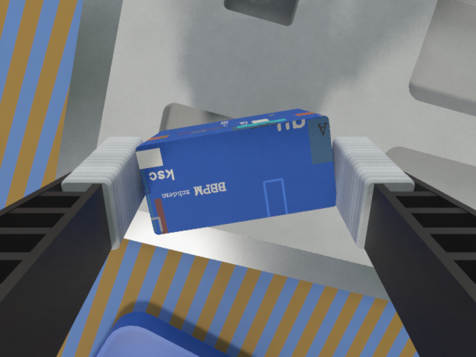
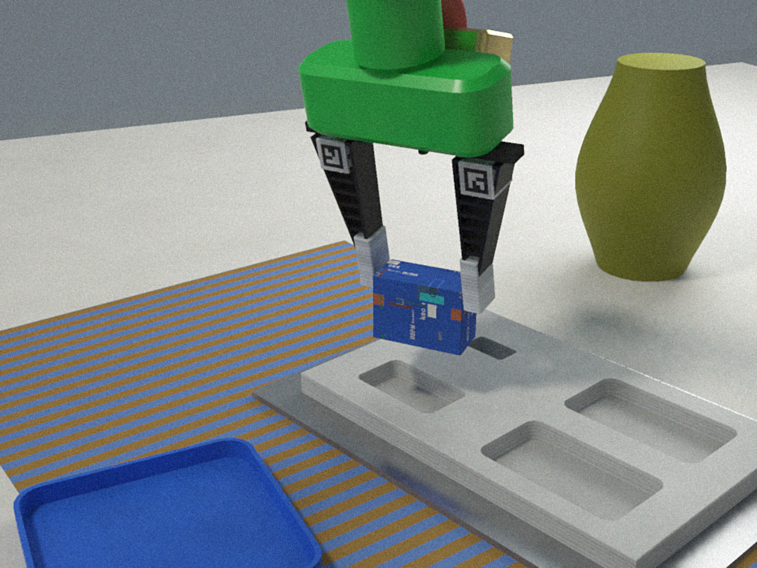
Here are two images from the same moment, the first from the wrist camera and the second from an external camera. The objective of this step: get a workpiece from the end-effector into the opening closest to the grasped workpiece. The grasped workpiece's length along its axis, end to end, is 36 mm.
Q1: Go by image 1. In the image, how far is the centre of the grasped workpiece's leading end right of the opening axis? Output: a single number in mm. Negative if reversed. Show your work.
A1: Leading end at (235, 154), opening at (222, 153)
Gap along the axis ≈ 29.1 mm
Pushed straight in, it lands at (235, 143)
Its miss has a component of 12.7 px right
Scale that way ≈ 2.33 px/mm
Offset = 12.7 / 2.33 = 5.5 mm
Answer: 5.5
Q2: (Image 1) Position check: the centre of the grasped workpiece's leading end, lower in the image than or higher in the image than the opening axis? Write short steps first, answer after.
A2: Leading end at (235, 154), opening at (222, 153)
Gap along the axis ≈ 29.1 mm
Pushed straight in, it lands at (235, 143)
Its miss has a component of 10.3 px up in the image
Scale that way ≈ 2.32 px/mm
Offset = 10.3 / 2.32 = 4.4 mm
Answer: Higher
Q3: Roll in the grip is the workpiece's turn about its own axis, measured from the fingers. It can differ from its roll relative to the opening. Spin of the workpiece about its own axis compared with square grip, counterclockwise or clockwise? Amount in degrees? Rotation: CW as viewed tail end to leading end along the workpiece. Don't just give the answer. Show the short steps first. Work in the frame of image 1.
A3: Across its leading end, its midline runs from (165, 165) to (305, 142)
Square in the fingers, that would run from (164, 154) to (305, 153)
So it's rolled about 9° counterclockwise
Answer: Counterclockwise, 9°
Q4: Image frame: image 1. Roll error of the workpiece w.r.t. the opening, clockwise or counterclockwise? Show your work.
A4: Across its leading end, its midline runs from (165, 165) to (305, 142)
Matched to the opening, that would run from (165, 136) to (302, 171)
So it's rolled about 24° counterclockwise
Answer: Counterclockwise
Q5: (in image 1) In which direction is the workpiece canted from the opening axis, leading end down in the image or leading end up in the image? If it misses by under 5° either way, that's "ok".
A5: ok
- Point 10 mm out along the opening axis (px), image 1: (221, 157)
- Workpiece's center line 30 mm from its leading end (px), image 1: (238, 172)
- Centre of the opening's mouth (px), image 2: (411, 385)
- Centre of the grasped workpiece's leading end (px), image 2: (424, 336)
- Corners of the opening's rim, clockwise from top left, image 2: (354, 376), (396, 358), (469, 394), (427, 415)
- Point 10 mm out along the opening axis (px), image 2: (411, 369)
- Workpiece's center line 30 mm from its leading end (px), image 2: (425, 285)
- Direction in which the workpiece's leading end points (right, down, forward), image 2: [0.00, 0.91, 0.42]
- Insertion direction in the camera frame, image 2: [0.01, 0.92, 0.40]
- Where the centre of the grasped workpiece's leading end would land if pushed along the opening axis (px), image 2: (423, 384)
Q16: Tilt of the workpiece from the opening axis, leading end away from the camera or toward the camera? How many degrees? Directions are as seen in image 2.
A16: Away, 1°
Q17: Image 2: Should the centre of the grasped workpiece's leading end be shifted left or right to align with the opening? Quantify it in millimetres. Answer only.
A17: Left, 7.0 mm
